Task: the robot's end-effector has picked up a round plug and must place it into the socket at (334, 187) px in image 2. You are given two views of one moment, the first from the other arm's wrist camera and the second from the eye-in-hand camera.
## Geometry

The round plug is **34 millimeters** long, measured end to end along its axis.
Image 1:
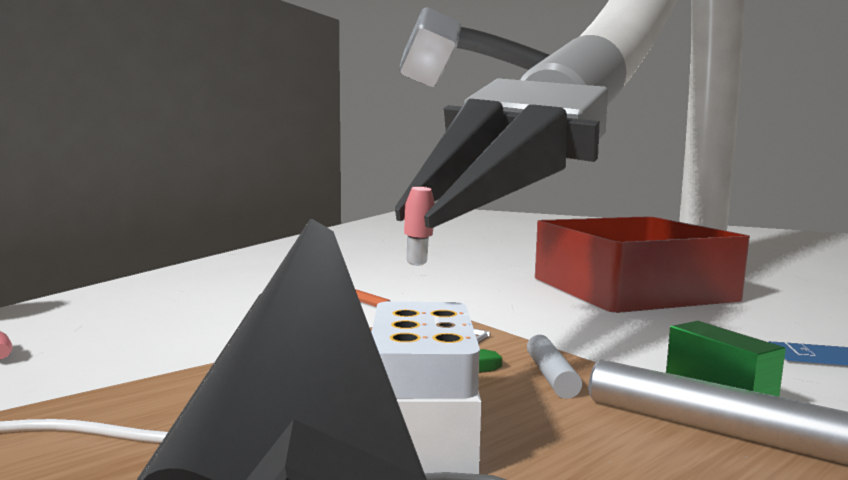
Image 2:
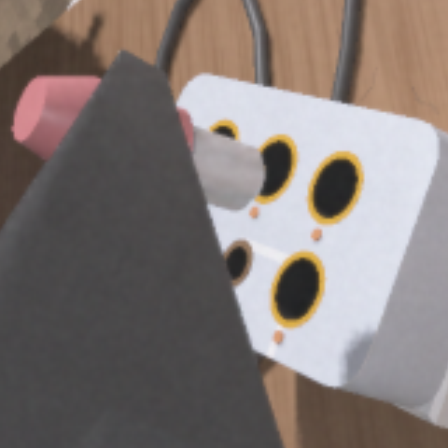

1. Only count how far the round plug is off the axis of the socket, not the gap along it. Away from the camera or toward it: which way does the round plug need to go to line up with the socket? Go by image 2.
away
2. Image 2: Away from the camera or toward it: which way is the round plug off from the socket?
toward
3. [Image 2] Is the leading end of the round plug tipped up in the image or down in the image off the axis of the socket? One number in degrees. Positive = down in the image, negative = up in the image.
-3.4
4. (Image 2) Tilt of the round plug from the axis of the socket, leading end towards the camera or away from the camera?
Towards
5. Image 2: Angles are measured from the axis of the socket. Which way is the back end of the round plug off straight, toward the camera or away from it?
Away from the camera, by 5.4°.
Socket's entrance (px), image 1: [406, 313]
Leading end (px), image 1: [416, 263]
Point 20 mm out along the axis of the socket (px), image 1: [406, 269]
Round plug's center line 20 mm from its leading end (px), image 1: [419, 220]
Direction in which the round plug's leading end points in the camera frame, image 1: [-0.07, 0.96, 0.28]
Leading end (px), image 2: [250, 181]
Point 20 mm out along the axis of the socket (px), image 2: [240, 147]
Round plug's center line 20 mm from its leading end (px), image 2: [127, 140]
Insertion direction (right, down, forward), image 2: [0.68, 0.35, 0.64]
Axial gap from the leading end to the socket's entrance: 2.11 cm
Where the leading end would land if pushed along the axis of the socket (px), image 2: [353, 223]
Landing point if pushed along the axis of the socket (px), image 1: [415, 309]
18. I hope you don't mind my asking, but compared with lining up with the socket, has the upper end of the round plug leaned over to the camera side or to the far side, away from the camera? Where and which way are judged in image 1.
Camera side
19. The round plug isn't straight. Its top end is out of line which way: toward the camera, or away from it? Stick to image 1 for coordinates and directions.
toward
